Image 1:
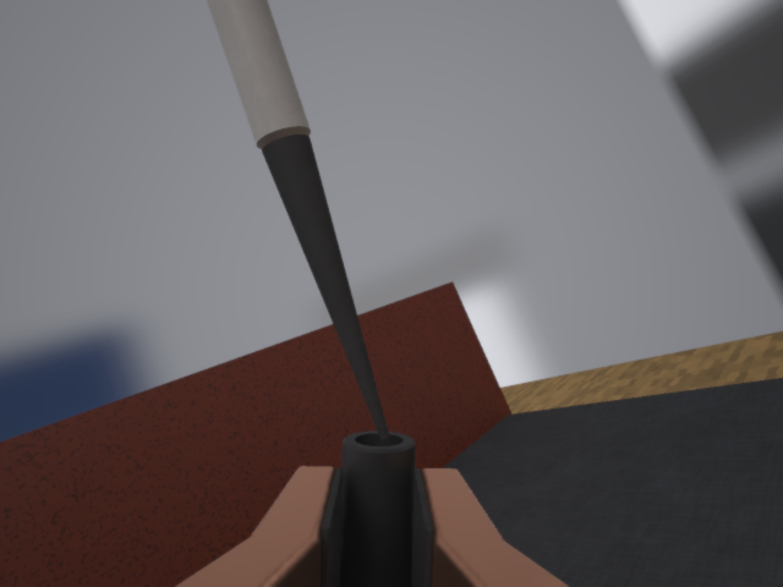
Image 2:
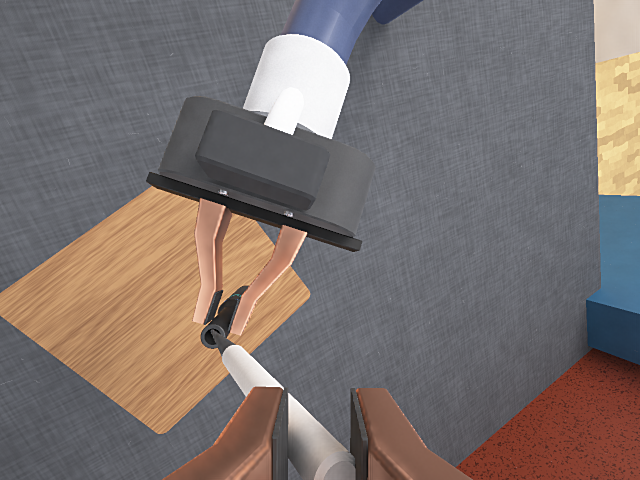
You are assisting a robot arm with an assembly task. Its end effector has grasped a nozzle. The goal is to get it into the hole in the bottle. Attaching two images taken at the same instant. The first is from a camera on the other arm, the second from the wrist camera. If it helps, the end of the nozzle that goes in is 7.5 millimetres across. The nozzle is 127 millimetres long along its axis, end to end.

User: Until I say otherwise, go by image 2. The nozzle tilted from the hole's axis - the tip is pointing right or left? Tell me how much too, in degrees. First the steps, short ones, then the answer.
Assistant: Tip at (212, 330)
50 mm back along its center line: (234, 357)
If it were straight, that would be at (179, 368)
The difference has a component of 52.1 px right
At about 2.87 px/mm, that's 52.1 / 2.87 = 18.2 mm
Its tail end leans asin(18.2 / 50) = 21° that way, so its tip points left
=> Left, 21 deg

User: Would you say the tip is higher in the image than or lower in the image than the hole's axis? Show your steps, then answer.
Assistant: Tip at (212, 330), hole at (212, 336)
Gap along the axis ≈ 1.2 mm
Pushed straight in, it lands at (212, 330)
Its miss has a component of 6.5 px up in the image
Scale that way ≈ 2.01 px/mm
Offset = 6.5 / 2.01 = 3.2 mm
=> Higher

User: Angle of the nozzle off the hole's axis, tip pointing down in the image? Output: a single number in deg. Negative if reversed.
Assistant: 2
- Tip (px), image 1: (385, 437)
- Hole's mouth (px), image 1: (378, 439)
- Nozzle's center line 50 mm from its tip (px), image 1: (282, 133)
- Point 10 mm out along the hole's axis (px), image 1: (380, 379)
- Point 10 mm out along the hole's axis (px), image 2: (207, 342)
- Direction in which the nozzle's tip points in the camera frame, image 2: [-0.43, 0.06, 0.90]
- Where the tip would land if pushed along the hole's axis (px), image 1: (384, 444)

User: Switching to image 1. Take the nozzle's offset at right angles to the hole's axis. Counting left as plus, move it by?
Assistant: 1.0 mm

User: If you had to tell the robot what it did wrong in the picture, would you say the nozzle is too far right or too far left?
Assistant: I'd say it's too far right.

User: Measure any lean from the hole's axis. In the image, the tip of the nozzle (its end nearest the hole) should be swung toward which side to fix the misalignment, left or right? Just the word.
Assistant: left

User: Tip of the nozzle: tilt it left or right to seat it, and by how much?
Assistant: Left by 19°
